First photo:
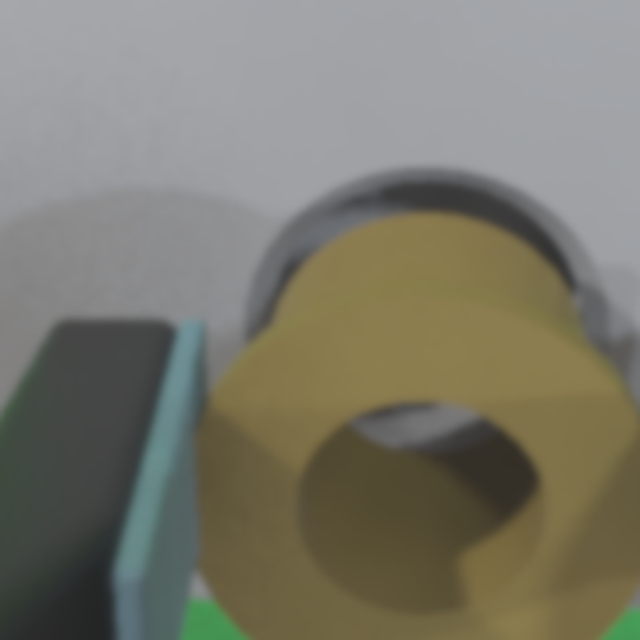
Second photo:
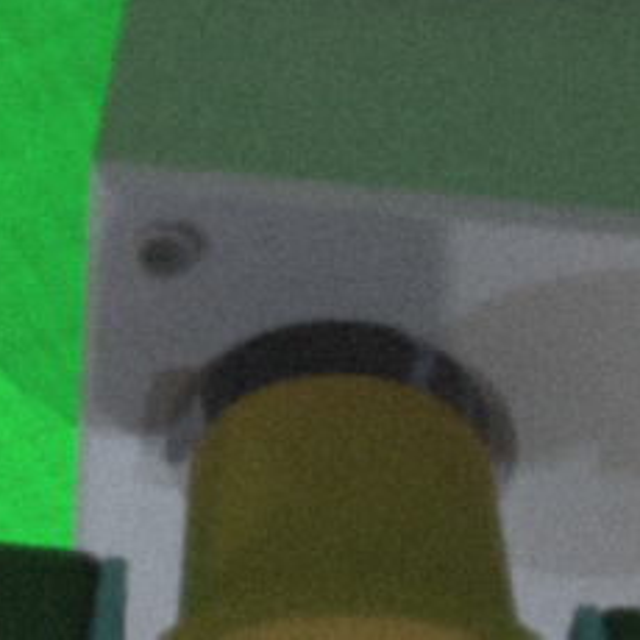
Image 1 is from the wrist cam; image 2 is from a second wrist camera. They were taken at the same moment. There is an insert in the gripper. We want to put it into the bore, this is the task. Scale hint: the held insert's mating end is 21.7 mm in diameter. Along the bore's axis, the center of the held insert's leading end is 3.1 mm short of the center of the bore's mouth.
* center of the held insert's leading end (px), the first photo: (427, 356)
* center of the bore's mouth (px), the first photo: (427, 334)
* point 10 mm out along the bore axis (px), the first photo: (424, 405)
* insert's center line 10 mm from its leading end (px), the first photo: (424, 430)
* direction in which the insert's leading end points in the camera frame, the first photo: [0.02, -0.44, 0.90]
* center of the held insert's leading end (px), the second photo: (340, 487)
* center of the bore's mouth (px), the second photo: (339, 451)
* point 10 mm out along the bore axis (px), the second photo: (344, 580)
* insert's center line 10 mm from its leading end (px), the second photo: (346, 624)
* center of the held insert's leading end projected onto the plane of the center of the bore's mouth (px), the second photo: (338, 451)
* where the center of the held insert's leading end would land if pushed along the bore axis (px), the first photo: (428, 335)
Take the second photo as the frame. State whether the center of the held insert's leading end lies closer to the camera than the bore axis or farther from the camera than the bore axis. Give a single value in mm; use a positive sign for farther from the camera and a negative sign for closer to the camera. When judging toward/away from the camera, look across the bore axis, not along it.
0.0
